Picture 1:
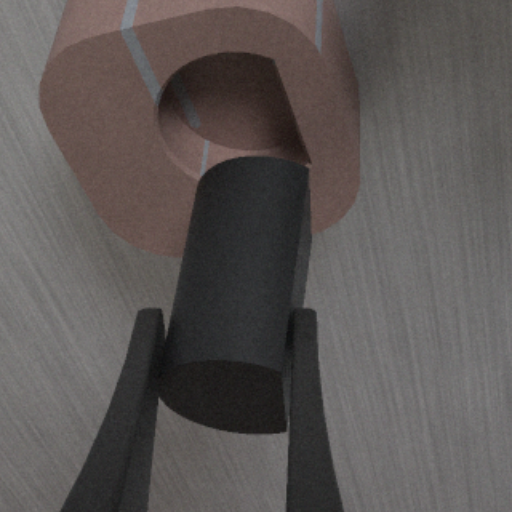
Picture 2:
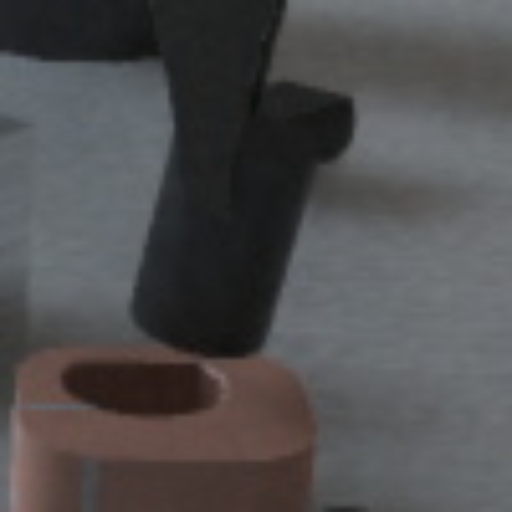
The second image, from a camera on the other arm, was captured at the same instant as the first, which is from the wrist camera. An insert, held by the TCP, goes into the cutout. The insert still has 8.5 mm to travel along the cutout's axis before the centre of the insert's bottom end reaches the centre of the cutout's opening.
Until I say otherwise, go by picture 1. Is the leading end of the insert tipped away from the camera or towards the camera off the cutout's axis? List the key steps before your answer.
Leading end at (269, 203)
30 mm back along its center line: (238, 398)
If it were straight, that would be at (255, 375)
The difference has a component of 28.8 px away from the camera
At about 5.03 px/mm, that's 28.8 / 5.03 = 5.7 mm
Its rear end leans asin(5.7 / 30) = 11° that way, so its leading end points towards the camera
So: towards
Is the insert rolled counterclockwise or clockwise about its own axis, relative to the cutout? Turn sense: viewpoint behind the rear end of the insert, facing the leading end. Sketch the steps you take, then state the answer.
Across its leading end, its midline runs from (212, 199) to (326, 207)
Matched to the cutout, that would run from (215, 208) to (324, 198)
So it's rolled about 15° clockwise
So: clockwise
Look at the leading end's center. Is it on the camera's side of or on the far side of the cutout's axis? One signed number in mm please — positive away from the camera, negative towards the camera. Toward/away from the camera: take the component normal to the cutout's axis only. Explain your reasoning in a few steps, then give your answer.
Picture 1: leading end at (269, 203), cutout at (240, 126)
Picture 2: leading end at (198, 322), cutout at (144, 382)
Let g be the gap along the axis, d the offset away from picture 1's camera, and s the offset to the right in picture 1
s ≈ 4.9 mm
In picture 1 it looks 9.8 mm out along the axis: 0.62 g + 0.78 d - 0.02 s = 9.8
In picture 2 it looks 9.0 mm out along the axis: 0.92 g - 0.11 d + 0.37 s = 9.0
Solving: g = 8.5 mm, d = 5.9 mm
So: 5.9
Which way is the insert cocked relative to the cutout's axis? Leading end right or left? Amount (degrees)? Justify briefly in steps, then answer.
Leading end at (269, 203)
30 mm back along its center line: (238, 398)
If it were straight, that would be at (255, 375)
The difference has a component of 14.5 px left
At about 8.29 px/mm, that's 14.5 / 8.29 = 1.7 mm
Its rear end leans asin(1.7 / 30) = 3° that way, so its leading end points right
So: right, 3°
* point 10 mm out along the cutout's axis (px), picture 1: (235, 174)
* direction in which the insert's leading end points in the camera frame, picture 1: [0.10, -0.86, 0.50]
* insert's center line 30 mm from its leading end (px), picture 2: (251, 130)
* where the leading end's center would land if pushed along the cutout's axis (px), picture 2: (193, 377)
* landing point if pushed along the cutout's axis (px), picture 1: (272, 162)
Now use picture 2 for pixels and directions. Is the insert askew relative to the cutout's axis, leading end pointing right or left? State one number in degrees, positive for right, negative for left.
-10
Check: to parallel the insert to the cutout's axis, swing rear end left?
yes
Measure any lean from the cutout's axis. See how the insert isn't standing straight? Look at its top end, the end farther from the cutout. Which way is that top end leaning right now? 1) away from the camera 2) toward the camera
2
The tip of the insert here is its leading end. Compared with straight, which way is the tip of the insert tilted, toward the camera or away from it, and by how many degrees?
Away from the camera, 6°
